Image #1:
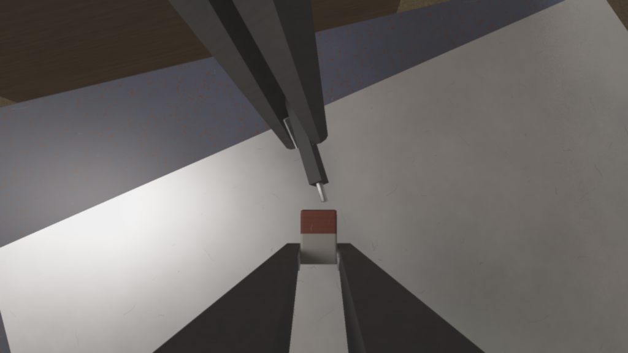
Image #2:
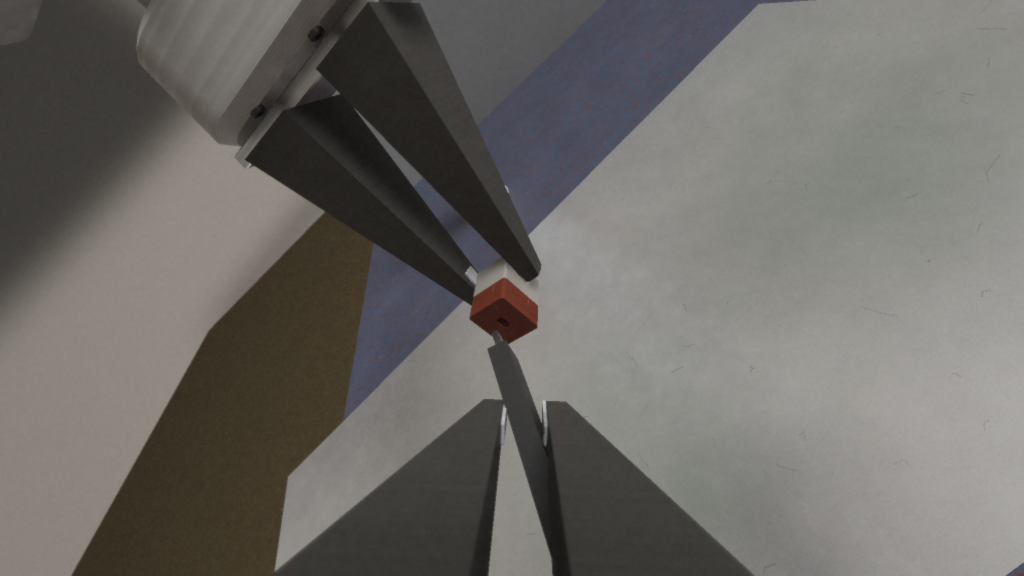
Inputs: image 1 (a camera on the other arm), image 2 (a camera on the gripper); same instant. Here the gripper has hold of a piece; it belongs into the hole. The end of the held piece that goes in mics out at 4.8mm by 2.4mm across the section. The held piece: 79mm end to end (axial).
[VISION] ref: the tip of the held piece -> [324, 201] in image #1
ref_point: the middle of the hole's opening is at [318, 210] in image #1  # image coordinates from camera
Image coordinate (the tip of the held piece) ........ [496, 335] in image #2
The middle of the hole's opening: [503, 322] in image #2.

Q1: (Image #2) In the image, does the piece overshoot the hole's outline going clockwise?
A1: Yes.
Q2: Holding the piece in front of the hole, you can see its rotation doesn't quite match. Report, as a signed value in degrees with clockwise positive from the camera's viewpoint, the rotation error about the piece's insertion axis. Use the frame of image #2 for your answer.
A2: +20 degrees
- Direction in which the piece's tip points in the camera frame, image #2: [-0.27, -0.59, 0.76]
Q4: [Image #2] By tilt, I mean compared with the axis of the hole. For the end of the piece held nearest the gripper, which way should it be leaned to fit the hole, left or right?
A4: left
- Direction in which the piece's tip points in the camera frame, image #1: [0.29, 0.93, -0.24]
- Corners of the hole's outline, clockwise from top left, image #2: [495, 320], [501, 316], [511, 325], [505, 328]
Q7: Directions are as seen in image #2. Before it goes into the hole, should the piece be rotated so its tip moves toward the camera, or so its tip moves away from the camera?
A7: It should be rotated so its tip moves toward the camera.
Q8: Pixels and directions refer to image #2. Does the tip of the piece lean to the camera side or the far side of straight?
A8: It leans to the far side, by 6°.
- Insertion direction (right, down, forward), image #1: [0.00, 1.00, -0.09]
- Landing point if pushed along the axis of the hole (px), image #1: [324, 210]
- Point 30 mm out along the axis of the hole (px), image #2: [495, 393]
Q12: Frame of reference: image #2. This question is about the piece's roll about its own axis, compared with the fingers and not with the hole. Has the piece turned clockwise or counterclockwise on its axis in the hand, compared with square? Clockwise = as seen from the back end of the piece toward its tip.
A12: Counterclockwise
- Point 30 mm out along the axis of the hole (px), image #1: [318, 149]
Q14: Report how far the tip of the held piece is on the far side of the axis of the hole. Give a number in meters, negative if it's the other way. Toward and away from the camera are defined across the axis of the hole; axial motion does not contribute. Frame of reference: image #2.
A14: +0.0023
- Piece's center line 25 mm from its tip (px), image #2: [514, 389]
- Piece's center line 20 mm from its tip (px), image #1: [313, 164]
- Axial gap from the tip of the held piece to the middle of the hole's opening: 0.0042 m
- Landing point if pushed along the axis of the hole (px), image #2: [497, 326]
